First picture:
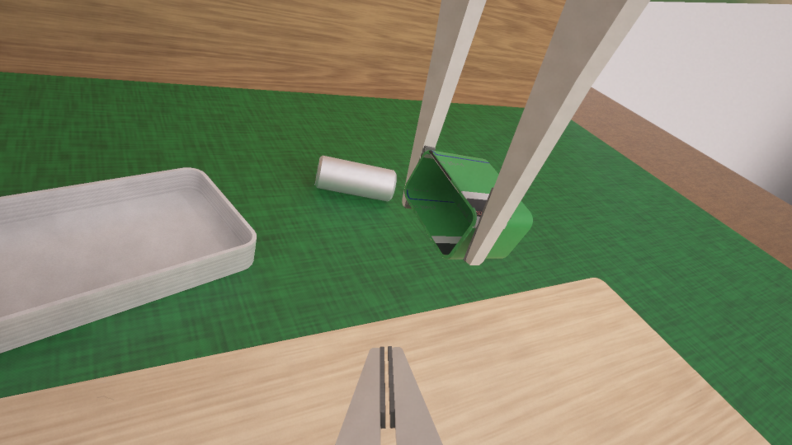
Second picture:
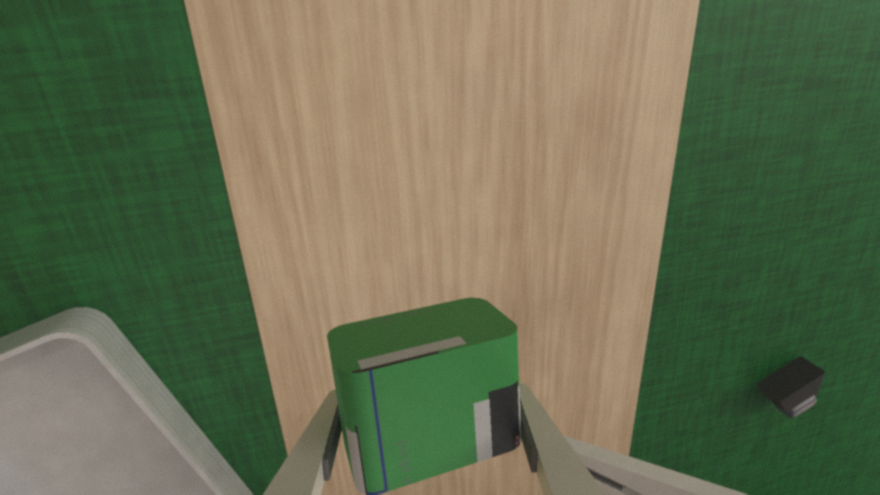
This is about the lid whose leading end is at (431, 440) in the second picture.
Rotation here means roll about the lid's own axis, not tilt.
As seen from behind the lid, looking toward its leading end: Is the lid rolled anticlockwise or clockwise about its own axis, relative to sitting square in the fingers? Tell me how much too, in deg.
anticlockwise, 18 deg

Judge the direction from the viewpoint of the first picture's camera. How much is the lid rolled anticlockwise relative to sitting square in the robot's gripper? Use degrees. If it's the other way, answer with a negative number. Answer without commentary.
-18

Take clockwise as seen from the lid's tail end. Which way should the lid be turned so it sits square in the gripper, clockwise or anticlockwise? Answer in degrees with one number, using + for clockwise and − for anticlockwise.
18

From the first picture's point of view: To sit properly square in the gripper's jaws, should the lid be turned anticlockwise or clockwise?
anticlockwise
